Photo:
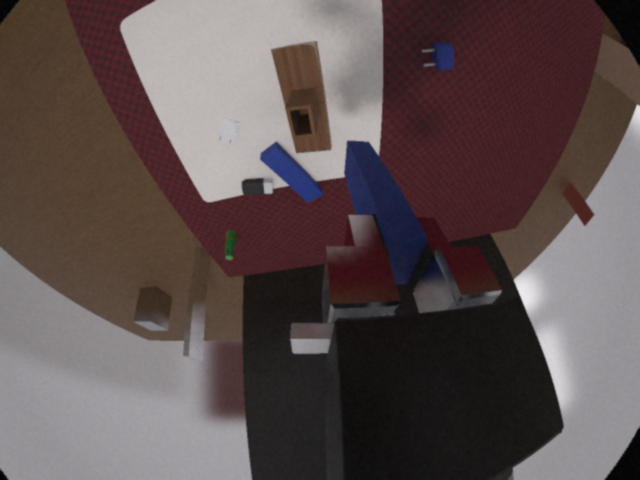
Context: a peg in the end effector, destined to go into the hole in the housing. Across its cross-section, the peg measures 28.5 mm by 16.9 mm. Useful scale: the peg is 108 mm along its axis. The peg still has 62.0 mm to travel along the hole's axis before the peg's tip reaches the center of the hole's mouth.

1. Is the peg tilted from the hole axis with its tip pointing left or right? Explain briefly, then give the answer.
Tip at (356, 157)
50 mm back along its center line: (370, 190)
If it were straight, that would be at (362, 203)
The difference has a component of 6.1 px right
At about 1.6 px/mm, that's 6.1 / 1.6 = 3.8 mm
Its back end leans asin(3.8 / 50) = 4° that way, so its tip points left
Final answer: left
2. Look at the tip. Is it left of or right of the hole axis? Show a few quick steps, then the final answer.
Tip at (356, 157), hole at (301, 122)
Gap along the axis ≈ 62.0 mm
Pushed straight in, it lands at (350, 123)
Its miss has a component of 49.7 px right
Scale that way ≈ 1.03 px/mm
Offset = 49.7 / 1.03 = 48.3 mm
Final answer: right
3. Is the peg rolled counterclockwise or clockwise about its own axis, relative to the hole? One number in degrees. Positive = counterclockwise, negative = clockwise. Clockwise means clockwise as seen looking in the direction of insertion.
-9
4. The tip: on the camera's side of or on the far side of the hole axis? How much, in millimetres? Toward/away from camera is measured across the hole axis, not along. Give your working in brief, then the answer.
Tip at (356, 157), hole at (301, 122)
Gap along the axis ≈ 62.0 mm
Pushed straight in, it lands at (350, 123)
Its miss has a component of 1.0 px towards the camera
Scale that way ≈ 0.88 px/mm
Offset = 1.0 / 0.88 = 1.1 mm
Final answer: 1.1 mm to the camera's side
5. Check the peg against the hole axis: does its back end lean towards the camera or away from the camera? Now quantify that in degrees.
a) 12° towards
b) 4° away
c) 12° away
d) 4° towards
a
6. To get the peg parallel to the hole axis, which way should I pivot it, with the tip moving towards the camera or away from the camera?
towards
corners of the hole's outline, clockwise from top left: (289, 111), (307, 108), (311, 133), (295, 135)
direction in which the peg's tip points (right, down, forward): [0.00, -0.70, 0.72]
